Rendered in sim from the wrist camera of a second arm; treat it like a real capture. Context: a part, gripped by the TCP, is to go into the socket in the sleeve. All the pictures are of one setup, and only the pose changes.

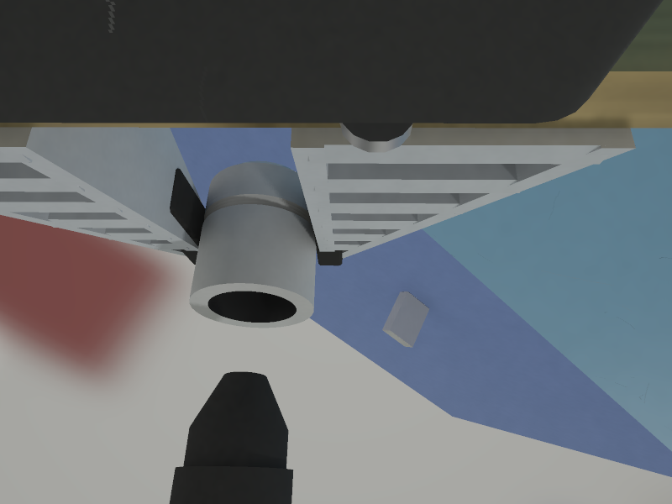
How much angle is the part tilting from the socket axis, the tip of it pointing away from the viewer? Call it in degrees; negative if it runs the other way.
0
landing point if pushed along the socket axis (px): (252, 308)

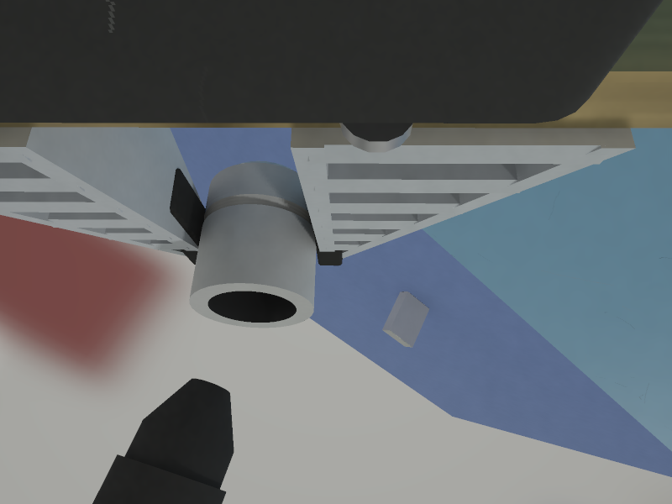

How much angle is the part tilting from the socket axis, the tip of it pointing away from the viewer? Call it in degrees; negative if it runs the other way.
0
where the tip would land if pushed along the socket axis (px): (221, 313)

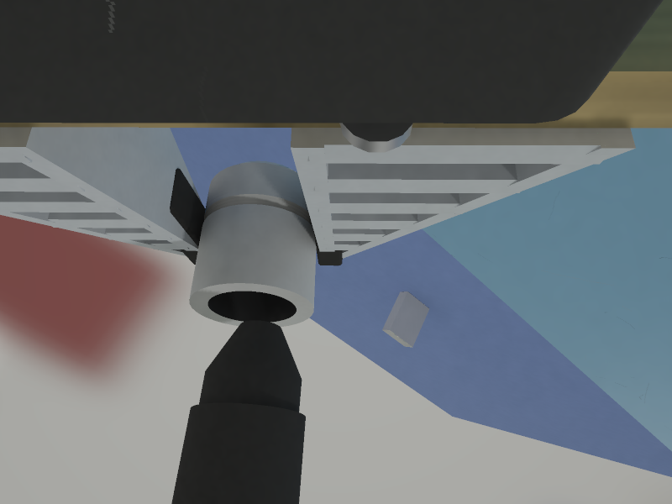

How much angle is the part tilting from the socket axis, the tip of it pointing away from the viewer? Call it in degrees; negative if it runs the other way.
0
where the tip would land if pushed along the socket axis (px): (263, 302)

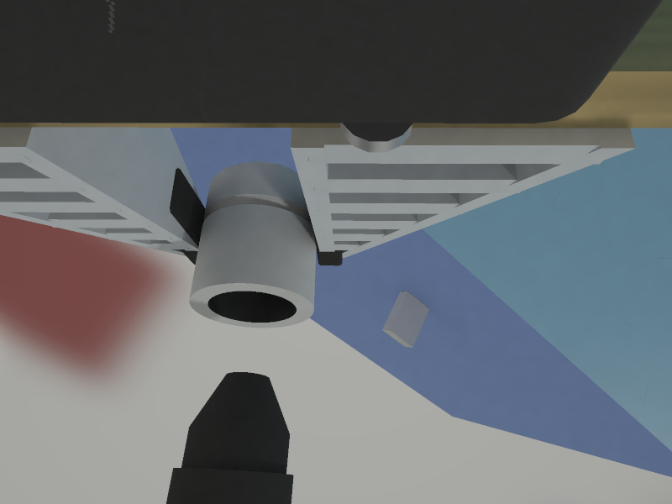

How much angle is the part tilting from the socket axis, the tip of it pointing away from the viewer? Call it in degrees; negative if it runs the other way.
0
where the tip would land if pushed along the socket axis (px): (255, 305)

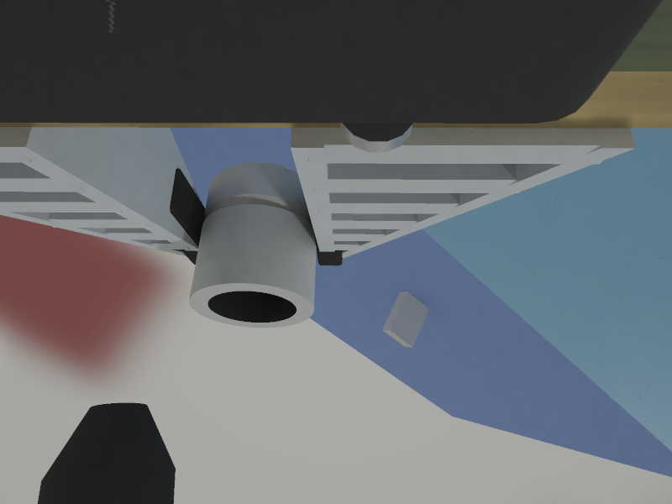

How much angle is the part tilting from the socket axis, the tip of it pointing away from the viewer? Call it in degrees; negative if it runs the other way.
-1
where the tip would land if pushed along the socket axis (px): (148, 279)
